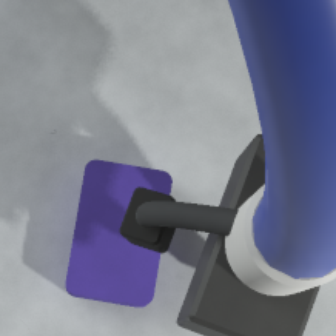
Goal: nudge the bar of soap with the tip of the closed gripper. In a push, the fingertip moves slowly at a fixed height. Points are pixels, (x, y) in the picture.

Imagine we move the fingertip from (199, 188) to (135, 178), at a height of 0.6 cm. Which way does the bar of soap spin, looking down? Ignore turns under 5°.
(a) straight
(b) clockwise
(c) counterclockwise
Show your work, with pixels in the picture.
In the picture, it goes mostly left.
The center of mass is at (118, 234).
The push's line passes above the center of mass.
Pushing left, above the center of mass, turns it counterclockwise.
Answer: c
